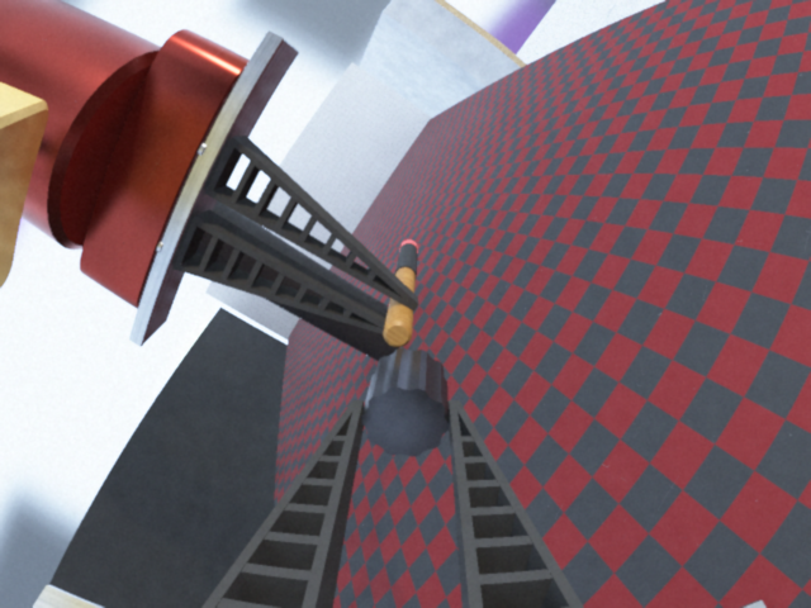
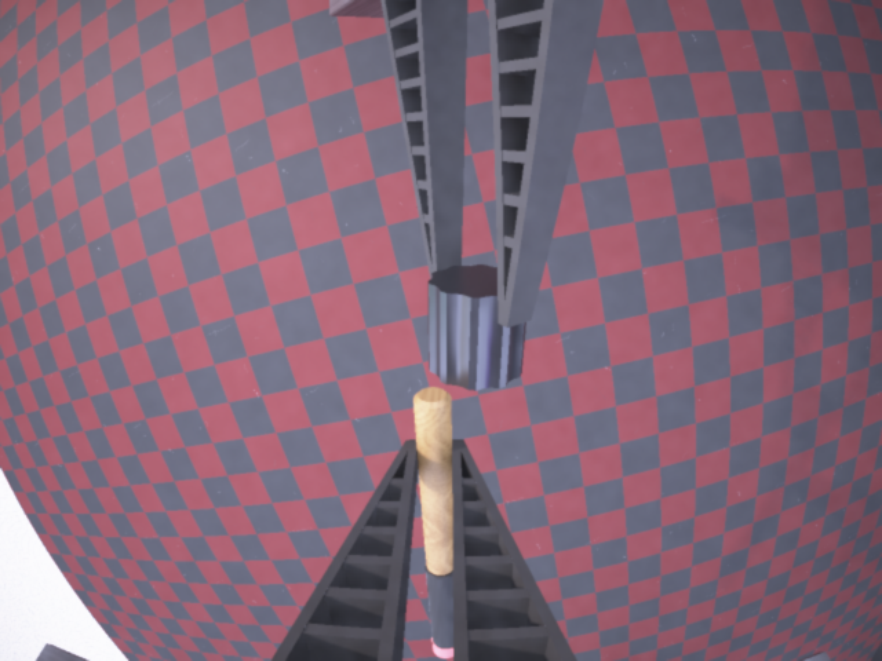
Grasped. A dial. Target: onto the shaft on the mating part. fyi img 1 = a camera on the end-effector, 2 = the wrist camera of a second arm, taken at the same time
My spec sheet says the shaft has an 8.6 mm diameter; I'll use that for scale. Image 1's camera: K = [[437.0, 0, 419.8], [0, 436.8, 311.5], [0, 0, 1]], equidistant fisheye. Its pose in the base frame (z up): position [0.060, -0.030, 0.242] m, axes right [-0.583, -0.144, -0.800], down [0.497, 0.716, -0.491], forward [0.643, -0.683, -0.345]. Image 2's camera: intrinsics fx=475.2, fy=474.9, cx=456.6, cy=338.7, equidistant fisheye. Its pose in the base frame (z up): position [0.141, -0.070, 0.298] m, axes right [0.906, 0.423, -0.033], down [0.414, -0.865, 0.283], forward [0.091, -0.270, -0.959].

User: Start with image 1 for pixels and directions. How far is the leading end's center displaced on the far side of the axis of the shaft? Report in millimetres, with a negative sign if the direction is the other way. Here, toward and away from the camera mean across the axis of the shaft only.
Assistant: 14
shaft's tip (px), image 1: (397, 335)
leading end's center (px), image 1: (409, 381)
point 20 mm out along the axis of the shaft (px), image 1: (393, 367)
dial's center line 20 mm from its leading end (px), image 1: (405, 418)
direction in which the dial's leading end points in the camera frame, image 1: [0.03, -0.36, 0.93]
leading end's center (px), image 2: (475, 365)
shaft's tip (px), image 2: (432, 394)
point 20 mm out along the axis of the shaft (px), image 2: (428, 312)
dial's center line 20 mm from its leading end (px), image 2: (478, 288)
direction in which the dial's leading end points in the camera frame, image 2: [-0.01, 0.90, 0.44]
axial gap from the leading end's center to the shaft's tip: 1 mm
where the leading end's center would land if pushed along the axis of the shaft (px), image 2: (475, 370)
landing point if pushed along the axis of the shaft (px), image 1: (409, 379)

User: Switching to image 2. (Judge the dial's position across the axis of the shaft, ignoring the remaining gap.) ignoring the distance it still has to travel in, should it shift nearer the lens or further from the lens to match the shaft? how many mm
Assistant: nearer the lens, 11 mm

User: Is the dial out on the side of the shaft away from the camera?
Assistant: Yes
